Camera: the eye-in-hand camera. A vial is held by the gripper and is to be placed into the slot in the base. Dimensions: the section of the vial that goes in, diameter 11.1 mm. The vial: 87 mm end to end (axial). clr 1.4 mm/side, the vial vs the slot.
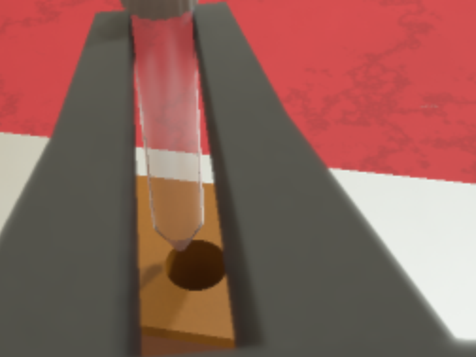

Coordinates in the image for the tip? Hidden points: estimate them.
(180, 245)
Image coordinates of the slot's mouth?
(196, 264)
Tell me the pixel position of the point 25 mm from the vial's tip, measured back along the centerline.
(174, 172)
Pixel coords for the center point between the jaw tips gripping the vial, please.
(162, 27)
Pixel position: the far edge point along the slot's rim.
(194, 239)
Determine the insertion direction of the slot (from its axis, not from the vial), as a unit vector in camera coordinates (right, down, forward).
[0.04, 0.83, 0.56]
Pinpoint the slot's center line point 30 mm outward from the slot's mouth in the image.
(190, 166)
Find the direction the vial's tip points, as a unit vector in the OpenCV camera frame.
[0.04, 0.77, 0.64]
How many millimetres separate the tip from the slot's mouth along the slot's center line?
4.0 mm
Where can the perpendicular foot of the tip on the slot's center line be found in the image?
(195, 252)
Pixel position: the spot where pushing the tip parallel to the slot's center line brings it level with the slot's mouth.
(181, 257)
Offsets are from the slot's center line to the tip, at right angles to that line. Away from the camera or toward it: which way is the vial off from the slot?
away
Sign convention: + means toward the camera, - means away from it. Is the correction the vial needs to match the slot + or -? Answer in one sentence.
The correction is +.
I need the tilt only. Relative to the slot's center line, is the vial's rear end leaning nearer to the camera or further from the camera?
Nearer
